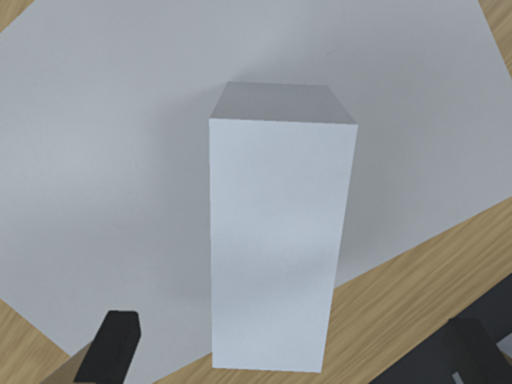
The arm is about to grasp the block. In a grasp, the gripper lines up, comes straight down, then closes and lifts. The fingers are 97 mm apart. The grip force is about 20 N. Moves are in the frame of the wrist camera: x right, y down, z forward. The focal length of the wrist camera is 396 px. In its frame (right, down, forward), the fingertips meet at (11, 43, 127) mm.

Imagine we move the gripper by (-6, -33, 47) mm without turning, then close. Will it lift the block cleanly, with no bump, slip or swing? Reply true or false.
false
